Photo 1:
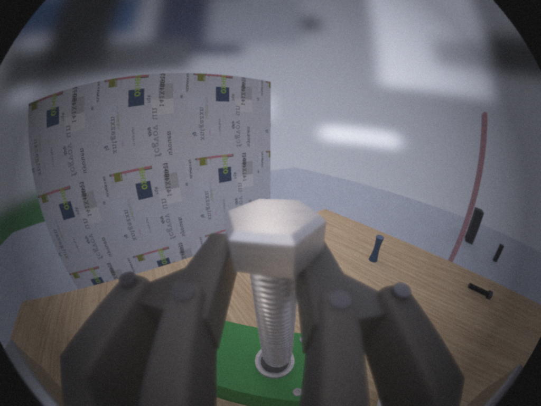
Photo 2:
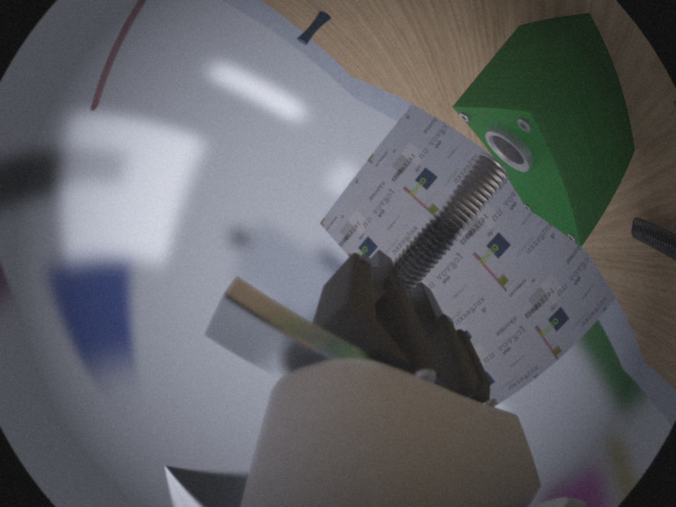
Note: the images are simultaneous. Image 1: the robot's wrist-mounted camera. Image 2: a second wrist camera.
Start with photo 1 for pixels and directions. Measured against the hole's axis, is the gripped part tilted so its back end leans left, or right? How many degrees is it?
Left, 3°
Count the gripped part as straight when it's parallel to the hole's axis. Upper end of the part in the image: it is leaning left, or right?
left
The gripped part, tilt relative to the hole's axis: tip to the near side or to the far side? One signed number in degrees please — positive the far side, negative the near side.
-1
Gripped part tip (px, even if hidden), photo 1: [277, 355]
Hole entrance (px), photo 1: [274, 360]
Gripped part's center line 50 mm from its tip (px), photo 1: [275, 303]
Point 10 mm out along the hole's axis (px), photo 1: [275, 354]
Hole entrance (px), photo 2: [506, 152]
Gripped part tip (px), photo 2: [494, 164]
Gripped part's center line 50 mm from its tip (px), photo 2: [421, 254]
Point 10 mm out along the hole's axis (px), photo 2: [493, 168]
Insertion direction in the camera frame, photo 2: [0.58, -0.71, -0.40]
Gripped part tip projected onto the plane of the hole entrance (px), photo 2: [505, 150]
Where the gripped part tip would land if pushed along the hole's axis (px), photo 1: [276, 360]
